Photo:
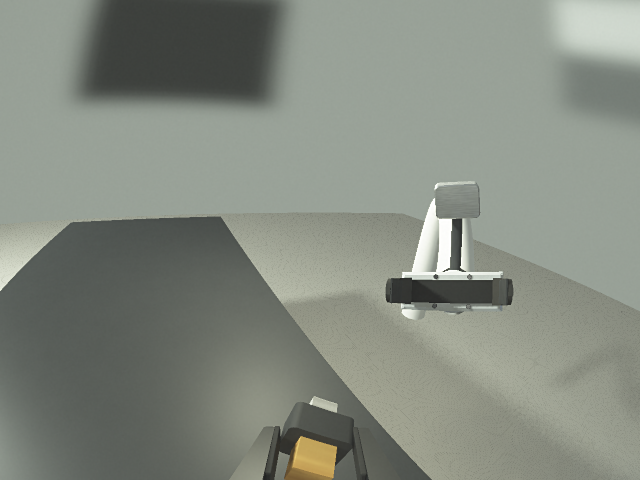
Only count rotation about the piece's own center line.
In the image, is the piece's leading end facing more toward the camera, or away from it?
away

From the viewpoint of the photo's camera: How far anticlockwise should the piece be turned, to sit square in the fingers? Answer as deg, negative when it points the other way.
+20.0

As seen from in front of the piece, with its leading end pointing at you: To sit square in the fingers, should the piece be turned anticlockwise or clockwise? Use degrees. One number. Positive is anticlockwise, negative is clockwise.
-20.0
